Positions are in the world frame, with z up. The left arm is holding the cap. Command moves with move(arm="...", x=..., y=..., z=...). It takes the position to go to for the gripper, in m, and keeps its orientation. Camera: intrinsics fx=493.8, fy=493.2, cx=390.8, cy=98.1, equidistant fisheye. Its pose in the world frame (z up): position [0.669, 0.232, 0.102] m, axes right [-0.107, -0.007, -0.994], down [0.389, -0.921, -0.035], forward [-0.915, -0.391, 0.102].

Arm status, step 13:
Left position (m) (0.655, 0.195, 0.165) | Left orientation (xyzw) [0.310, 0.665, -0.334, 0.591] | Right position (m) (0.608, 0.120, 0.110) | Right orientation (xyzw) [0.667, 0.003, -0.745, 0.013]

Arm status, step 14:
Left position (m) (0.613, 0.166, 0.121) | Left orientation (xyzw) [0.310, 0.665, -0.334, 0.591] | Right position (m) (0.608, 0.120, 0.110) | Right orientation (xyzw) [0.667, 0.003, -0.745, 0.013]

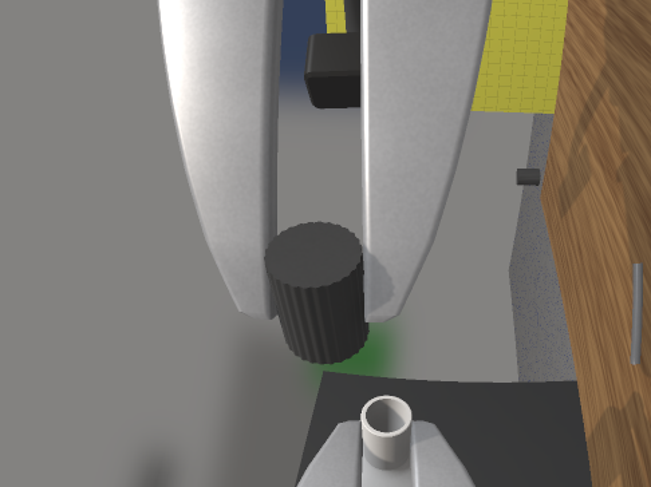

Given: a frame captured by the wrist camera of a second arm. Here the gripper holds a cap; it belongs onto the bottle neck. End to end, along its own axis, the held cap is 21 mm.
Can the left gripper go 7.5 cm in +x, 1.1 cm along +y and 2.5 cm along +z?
move(arm="left", x=0.688, y=0.177, z=0.146)

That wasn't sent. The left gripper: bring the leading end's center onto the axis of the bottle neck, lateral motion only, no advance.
move(arm="left", x=0.615, y=0.166, z=0.109)

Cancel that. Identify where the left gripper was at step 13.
(0.655, 0.195, 0.165)

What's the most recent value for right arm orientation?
[0.667, 0.003, -0.745, 0.013]

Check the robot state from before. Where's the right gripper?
(0.608, 0.120, 0.110)
